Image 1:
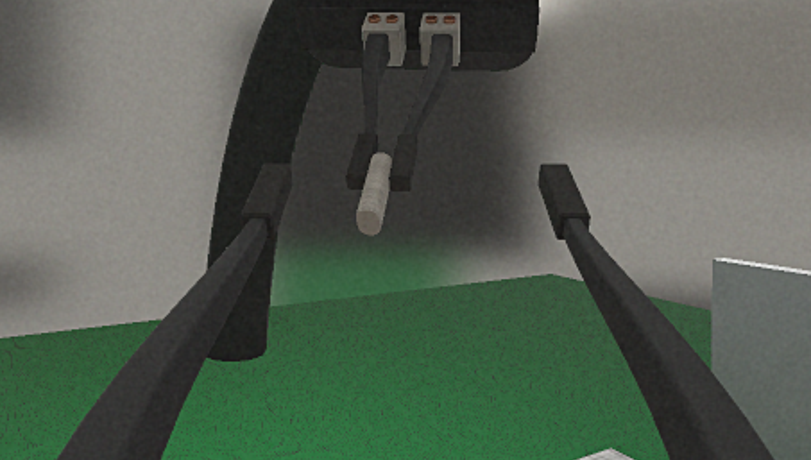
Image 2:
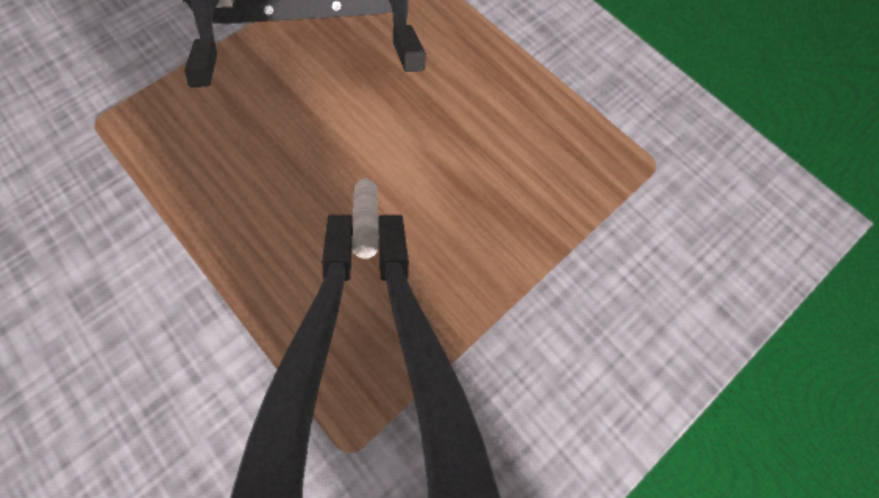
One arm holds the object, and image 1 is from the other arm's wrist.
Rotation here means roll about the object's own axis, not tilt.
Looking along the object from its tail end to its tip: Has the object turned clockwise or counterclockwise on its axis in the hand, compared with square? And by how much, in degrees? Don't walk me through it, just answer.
clockwise, 4°
